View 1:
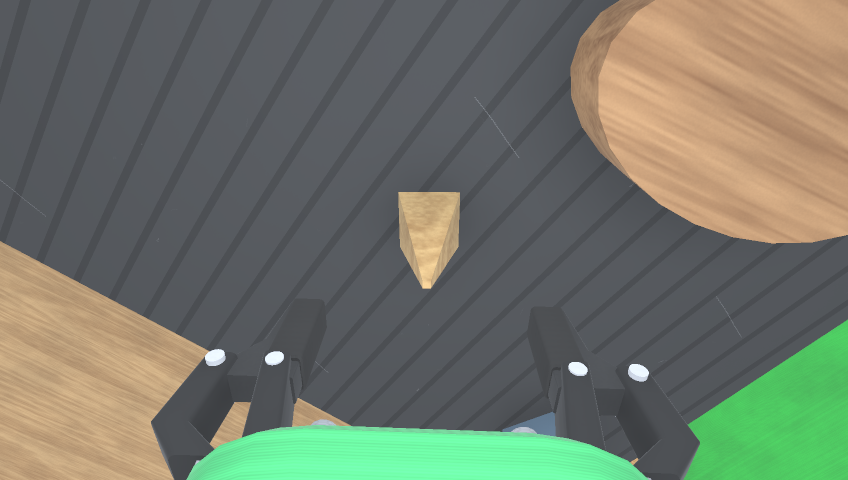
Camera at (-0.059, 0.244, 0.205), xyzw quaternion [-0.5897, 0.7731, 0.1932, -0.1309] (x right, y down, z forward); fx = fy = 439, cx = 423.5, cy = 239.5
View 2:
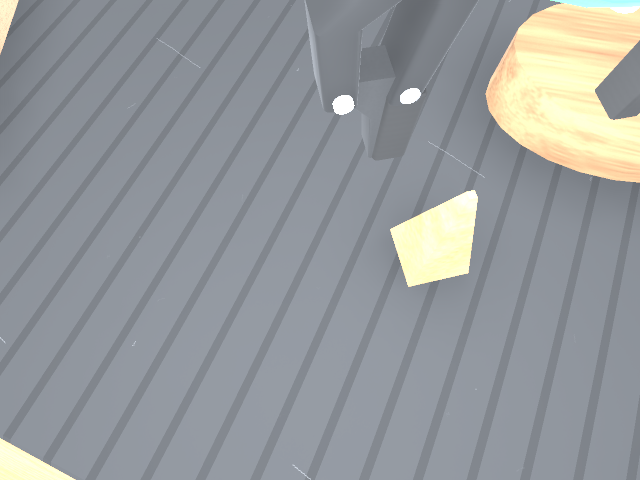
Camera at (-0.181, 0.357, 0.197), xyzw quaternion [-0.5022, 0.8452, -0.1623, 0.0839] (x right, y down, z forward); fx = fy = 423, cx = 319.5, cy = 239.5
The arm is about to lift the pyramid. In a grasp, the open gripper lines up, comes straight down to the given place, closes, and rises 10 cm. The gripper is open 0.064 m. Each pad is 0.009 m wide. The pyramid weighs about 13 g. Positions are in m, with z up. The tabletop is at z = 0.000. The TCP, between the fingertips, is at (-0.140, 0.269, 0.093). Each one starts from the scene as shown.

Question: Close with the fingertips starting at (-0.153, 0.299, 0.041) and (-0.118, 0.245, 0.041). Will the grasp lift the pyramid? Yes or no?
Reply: No

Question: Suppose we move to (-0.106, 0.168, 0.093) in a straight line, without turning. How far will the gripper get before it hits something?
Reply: All the way

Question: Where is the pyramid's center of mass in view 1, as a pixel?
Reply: (428, 234)
